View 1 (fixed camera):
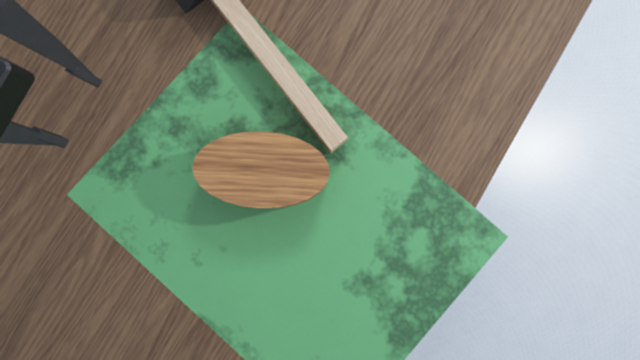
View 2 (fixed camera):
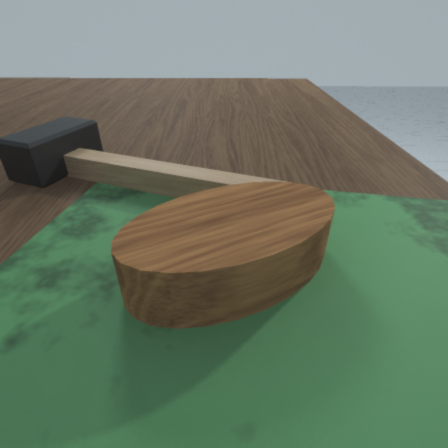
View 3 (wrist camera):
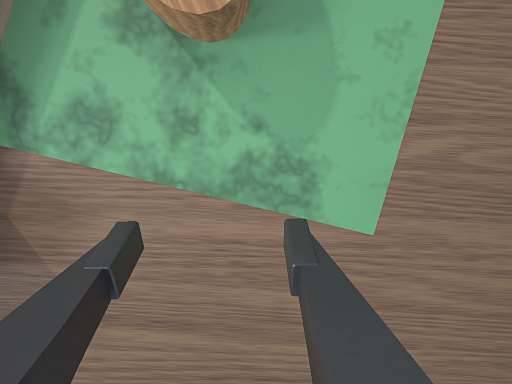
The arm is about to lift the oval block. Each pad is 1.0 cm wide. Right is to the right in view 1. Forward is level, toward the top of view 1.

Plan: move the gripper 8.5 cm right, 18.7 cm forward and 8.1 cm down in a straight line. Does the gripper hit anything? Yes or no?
Yes
